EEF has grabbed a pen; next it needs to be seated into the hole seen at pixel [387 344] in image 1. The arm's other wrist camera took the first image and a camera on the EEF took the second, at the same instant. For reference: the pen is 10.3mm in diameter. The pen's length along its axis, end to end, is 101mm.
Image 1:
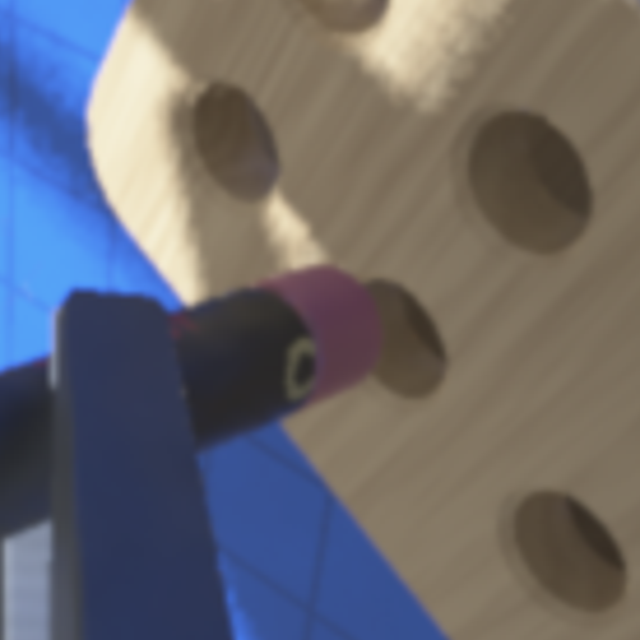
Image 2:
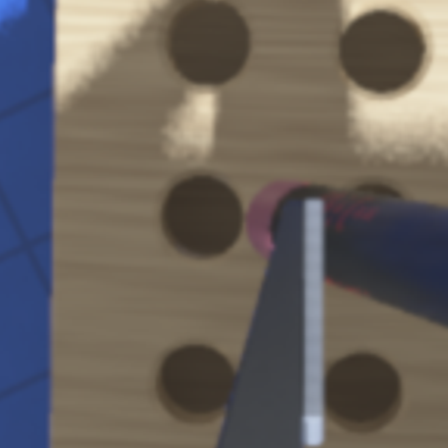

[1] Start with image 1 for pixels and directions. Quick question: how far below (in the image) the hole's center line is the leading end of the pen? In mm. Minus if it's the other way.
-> -3.6

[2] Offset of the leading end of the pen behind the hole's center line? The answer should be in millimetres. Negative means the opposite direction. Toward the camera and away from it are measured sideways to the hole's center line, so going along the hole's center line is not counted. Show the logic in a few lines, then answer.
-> Leading end at (329, 327), hole at (387, 344)
Gap along the axis ≈ 12.0 mm
Pushed straight in, it lands at (439, 264)
Its miss has a component of 84.9 px toward the viewer
Scale that way ≈ 8.03 px/mm
Offset = 84.9 / 8.03 = 10.6 mm
Answer: -10.6

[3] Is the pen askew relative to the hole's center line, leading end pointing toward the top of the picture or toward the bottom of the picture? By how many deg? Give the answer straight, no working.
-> 4° down

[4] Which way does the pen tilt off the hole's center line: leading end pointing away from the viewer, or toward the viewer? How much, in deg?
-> 20° away

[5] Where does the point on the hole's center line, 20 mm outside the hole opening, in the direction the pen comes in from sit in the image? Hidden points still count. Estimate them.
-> (210, 446)

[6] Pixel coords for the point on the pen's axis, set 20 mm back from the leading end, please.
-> (174, 387)

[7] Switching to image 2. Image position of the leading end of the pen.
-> (282, 221)

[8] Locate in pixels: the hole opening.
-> (201, 218)

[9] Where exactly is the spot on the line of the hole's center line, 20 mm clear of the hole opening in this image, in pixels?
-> (185, 230)

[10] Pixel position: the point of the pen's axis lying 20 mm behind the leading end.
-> (344, 237)

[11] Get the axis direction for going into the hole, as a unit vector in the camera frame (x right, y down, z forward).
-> [0.06, -0.17, 0.98]

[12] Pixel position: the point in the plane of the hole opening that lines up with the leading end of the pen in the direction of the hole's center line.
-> (285, 214)

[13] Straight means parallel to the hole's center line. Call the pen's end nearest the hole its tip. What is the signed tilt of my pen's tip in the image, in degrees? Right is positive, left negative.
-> -21°

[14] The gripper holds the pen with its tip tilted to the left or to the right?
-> The tip is tilted to the left.
